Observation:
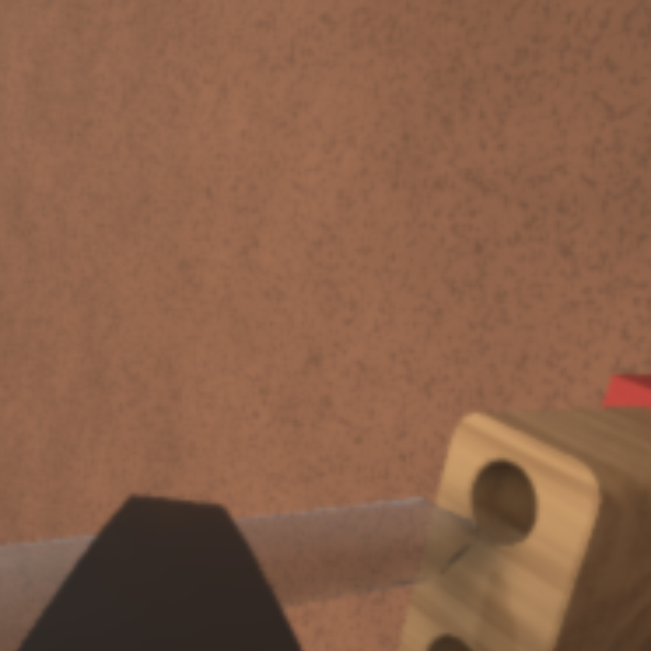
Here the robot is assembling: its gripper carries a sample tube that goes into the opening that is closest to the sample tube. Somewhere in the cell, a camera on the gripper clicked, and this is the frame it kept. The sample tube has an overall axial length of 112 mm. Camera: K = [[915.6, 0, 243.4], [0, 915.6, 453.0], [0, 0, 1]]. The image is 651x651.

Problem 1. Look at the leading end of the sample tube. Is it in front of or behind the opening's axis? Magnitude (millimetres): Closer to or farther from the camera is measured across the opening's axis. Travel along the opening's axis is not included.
Behind, 1.7 mm

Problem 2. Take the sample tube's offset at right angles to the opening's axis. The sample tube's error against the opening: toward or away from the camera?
Away
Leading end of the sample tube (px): (473, 532)
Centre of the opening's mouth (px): (500, 503)
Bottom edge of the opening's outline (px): (508, 546)
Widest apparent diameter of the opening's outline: 86 px
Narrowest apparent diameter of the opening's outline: 65 px
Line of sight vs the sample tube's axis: 44 deg
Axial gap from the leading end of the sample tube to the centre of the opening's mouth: 6.6 mm
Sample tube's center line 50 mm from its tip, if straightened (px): (249, 565)
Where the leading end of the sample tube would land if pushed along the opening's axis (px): (498, 528)
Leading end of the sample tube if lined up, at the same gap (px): (476, 506)
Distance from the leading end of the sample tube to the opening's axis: 5.0 mm
